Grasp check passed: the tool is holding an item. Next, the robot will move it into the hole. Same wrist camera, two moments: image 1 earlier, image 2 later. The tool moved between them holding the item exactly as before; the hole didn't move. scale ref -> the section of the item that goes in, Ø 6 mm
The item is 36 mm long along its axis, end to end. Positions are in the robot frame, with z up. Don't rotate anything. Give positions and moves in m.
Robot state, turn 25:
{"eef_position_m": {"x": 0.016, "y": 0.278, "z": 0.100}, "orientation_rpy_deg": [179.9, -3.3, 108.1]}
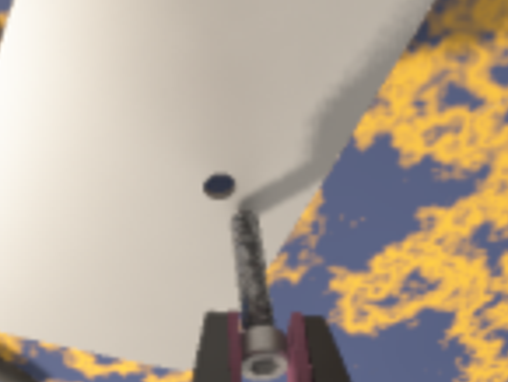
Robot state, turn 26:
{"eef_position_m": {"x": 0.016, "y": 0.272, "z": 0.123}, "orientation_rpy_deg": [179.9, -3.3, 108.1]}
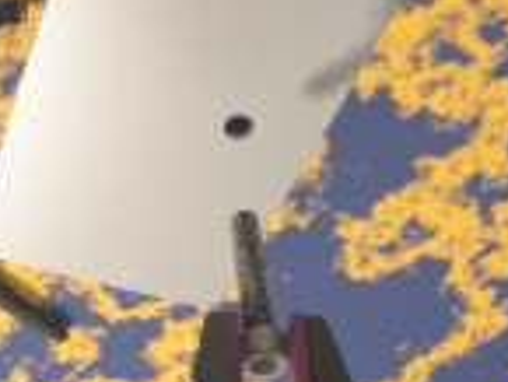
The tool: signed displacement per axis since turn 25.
{"x": 0.000, "y": -0.006, "z": 0.023}
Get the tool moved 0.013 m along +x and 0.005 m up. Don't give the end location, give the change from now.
{"x": 0.013, "y": 0.000, "z": 0.005}
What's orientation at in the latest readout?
[179.9, -3.3, 108.1]
